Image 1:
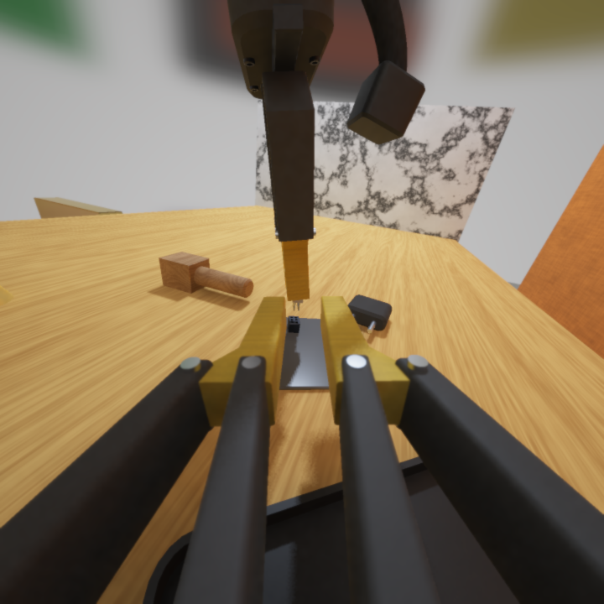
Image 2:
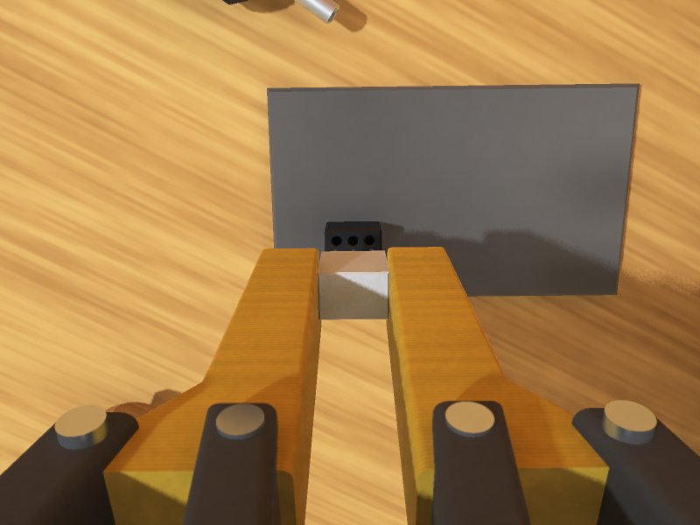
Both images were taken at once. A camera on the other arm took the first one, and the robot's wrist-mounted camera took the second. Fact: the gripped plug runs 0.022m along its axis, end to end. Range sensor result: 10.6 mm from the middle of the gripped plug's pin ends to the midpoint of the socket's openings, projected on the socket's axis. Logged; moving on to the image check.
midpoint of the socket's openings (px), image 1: (294, 319)
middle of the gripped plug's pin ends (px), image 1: (295, 308)
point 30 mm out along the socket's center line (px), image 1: (298, 285)
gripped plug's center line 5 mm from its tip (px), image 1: (296, 302)
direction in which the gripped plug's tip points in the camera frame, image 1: [-0.12, 0.88, 0.45]
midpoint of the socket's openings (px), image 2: (353, 249)
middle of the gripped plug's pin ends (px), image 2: (353, 261)
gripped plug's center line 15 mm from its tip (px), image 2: (353, 283)
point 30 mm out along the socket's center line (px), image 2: (353, 292)
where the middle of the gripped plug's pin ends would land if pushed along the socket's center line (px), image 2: (353, 248)
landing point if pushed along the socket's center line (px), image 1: (294, 319)
